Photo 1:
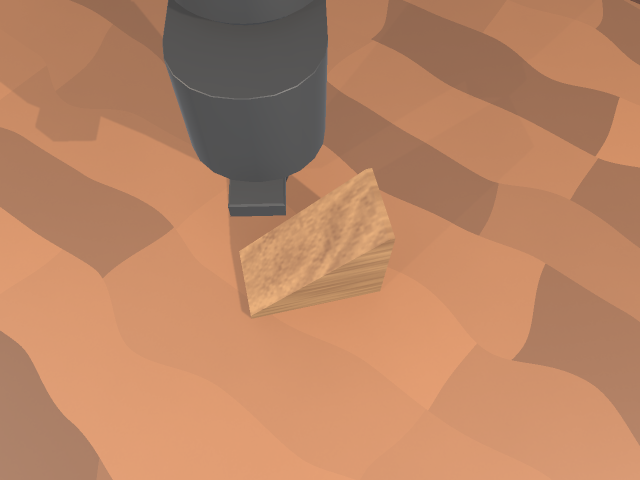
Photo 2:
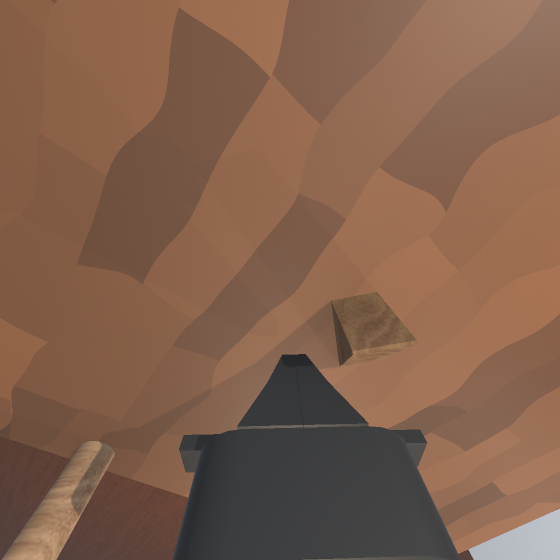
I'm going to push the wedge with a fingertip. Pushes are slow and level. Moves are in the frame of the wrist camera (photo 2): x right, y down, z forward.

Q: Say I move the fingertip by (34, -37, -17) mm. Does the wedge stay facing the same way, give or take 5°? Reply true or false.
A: false

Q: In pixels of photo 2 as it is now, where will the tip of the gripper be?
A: (360, 297)
